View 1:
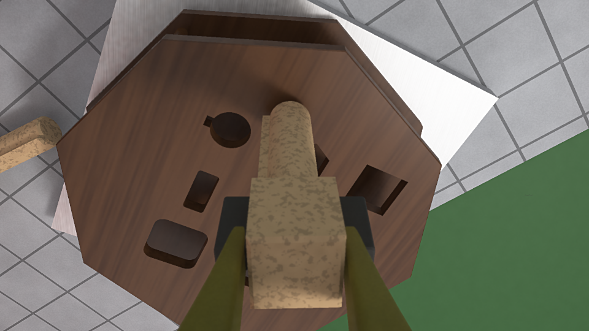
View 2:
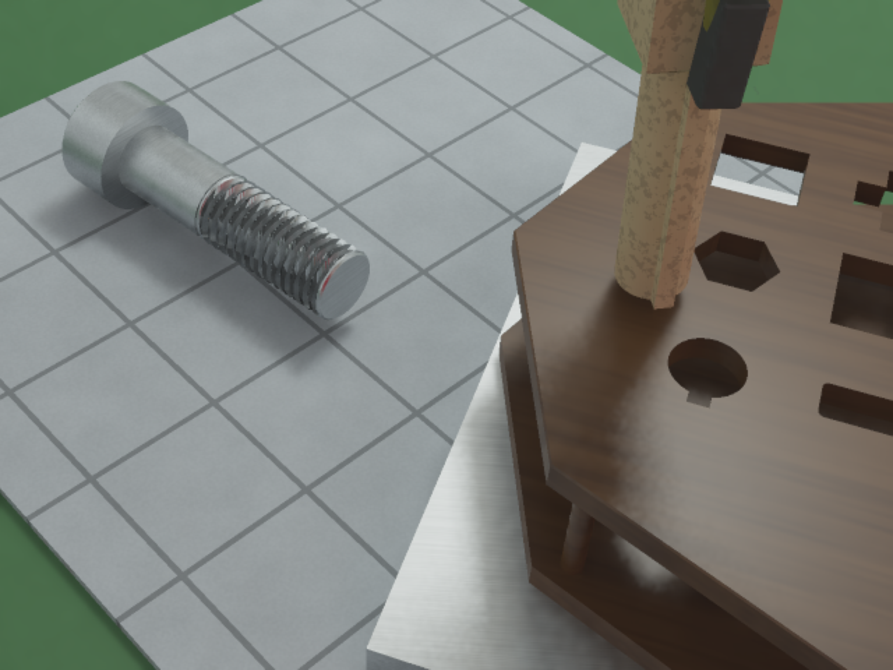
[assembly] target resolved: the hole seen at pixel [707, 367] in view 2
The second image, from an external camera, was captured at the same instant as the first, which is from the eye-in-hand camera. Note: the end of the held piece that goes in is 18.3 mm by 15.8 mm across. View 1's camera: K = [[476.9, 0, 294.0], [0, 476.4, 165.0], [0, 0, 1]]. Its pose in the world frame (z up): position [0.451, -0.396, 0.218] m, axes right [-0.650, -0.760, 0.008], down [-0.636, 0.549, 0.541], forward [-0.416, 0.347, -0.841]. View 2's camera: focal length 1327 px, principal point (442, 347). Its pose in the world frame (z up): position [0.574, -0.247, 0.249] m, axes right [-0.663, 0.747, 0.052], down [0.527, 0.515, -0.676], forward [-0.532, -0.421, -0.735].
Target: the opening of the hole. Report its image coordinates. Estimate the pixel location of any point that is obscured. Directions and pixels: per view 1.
(230, 130)
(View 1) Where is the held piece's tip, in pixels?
(289, 119)
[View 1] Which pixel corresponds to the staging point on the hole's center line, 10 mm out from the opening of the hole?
(227, 143)
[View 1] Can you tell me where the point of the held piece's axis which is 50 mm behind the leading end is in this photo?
(292, 190)
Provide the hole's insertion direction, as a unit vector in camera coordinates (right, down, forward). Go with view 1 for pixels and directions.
[-0.01, -0.54, 0.84]
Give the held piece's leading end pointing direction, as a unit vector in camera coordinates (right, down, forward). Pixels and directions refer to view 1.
[-0.03, -0.50, 0.86]
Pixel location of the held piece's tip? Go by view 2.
(650, 277)
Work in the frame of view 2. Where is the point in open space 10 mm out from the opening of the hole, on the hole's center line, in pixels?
(717, 333)
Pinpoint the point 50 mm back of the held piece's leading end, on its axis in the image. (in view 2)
(683, 82)
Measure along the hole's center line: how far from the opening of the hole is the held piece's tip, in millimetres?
3.0 mm
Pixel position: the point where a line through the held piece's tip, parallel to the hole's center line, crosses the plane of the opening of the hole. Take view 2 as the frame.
(648, 287)
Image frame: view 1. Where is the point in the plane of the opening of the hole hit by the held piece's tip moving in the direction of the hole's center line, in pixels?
(289, 115)
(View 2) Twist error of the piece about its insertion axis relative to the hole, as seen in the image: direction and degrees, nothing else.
counterclockwise 26°
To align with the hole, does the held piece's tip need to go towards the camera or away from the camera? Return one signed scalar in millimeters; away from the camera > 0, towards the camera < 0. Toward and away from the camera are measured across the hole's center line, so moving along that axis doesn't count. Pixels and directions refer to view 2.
-18.6
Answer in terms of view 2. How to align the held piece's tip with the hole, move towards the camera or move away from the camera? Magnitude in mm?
towards, 18.6 mm
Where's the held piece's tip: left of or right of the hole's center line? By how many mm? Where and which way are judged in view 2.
left, 16.0 mm
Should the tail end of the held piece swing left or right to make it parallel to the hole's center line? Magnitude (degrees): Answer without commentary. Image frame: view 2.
right, 3°
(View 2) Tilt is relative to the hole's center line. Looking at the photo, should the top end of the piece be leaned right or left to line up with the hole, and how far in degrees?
Right, 3°
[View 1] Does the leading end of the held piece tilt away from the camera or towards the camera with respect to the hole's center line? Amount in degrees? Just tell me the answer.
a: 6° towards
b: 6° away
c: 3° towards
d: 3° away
d
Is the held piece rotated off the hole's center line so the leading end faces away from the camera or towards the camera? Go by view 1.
away
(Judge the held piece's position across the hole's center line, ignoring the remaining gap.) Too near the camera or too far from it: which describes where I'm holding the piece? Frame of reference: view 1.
Too near the camera.
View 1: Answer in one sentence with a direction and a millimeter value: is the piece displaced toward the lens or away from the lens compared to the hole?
It is displaced 9.8 mm toward the lens.
